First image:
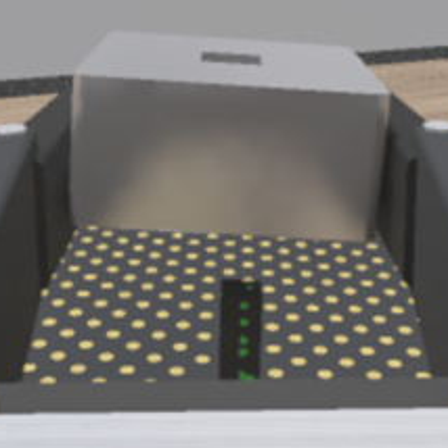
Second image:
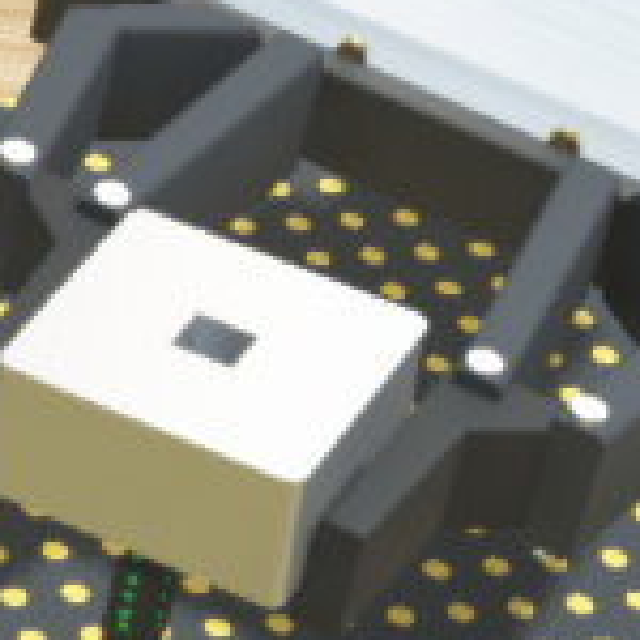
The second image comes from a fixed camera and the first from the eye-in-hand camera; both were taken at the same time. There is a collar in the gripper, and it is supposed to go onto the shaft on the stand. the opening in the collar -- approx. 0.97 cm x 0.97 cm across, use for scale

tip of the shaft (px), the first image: (241, 288)
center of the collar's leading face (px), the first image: (222, 187)
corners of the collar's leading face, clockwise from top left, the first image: (106, 144), (337, 158), (377, 244), (65, 226)
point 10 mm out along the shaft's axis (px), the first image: (242, 232)
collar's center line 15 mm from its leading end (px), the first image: (228, 98)
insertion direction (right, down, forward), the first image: [-0.03, 0.98, 0.19]
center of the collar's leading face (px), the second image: (194, 467)
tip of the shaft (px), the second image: (148, 559)
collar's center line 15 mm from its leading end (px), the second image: (208, 379)
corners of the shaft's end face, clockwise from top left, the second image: (136, 536), (181, 557), (160, 583), (114, 562)
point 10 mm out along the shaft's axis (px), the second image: (160, 504)
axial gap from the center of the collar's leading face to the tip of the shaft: 18 mm
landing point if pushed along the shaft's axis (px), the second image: (173, 568)
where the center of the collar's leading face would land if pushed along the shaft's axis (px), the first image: (220, 289)

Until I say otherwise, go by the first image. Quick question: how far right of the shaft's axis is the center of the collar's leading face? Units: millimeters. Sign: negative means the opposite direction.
-3

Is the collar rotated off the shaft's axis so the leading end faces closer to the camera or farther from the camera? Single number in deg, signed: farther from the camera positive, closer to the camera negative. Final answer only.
0

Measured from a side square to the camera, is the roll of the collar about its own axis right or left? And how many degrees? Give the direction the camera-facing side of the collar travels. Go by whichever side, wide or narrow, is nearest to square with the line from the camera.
1 degree right

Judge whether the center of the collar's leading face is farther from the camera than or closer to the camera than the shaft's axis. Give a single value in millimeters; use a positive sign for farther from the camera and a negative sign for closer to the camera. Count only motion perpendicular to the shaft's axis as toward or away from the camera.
-1

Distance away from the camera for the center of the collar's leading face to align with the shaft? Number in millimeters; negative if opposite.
1

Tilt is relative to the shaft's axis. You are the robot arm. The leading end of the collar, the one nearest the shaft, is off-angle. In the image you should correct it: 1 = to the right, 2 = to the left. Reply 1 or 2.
1

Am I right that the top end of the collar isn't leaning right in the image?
No

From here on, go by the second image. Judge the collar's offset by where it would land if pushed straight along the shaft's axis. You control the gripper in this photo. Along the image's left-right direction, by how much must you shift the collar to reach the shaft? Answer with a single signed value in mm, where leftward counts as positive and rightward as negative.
+3 mm

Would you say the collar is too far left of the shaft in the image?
No
